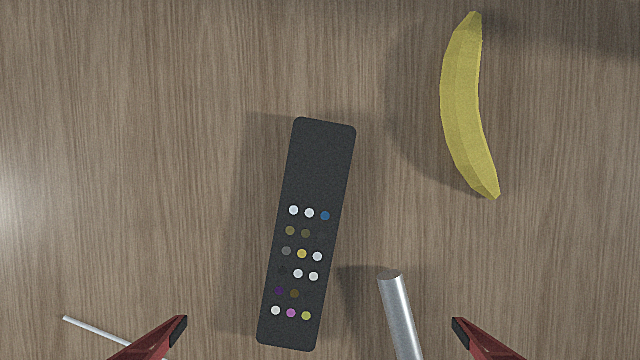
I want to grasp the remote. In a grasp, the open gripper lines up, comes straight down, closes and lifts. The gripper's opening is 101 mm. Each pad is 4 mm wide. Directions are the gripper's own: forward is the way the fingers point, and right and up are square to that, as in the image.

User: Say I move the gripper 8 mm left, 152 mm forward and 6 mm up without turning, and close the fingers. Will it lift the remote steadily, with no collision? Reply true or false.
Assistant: true
